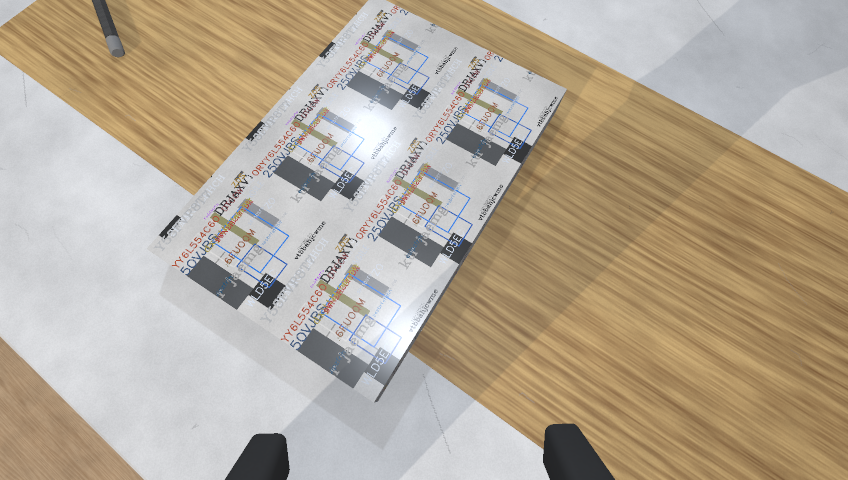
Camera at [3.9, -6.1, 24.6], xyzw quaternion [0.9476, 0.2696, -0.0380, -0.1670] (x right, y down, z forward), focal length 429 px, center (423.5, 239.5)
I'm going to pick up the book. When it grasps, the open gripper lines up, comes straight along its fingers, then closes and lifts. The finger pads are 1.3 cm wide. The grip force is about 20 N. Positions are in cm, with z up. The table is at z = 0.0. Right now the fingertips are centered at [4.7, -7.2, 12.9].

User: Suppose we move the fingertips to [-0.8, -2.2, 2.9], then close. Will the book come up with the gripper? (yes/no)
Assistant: no
